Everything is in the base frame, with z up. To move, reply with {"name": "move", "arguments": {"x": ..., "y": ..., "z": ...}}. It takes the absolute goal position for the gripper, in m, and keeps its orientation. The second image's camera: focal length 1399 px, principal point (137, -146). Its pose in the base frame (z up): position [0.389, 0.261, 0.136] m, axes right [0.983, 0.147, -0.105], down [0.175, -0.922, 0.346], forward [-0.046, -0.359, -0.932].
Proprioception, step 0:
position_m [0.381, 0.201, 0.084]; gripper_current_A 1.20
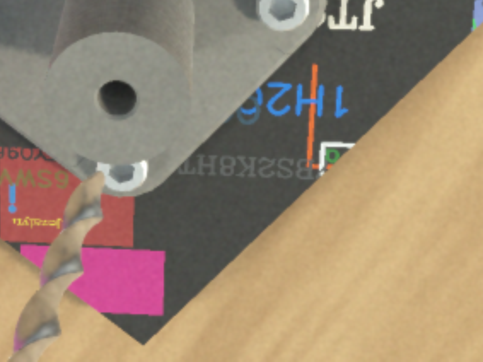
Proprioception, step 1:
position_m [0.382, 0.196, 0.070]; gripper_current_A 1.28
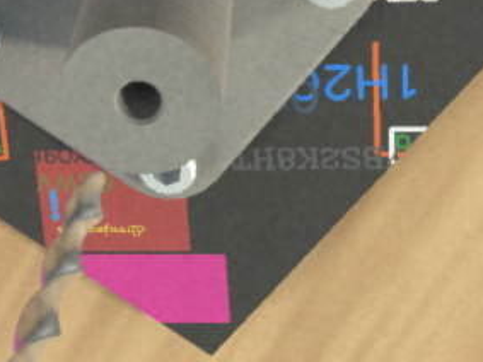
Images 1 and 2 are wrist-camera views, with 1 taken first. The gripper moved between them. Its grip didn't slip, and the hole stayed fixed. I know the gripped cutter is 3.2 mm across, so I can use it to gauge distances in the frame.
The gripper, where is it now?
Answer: [0.382, 0.196, 0.070]
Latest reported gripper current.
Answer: 1.28 A
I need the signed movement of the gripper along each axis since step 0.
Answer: [0.001, -0.005, -0.014]
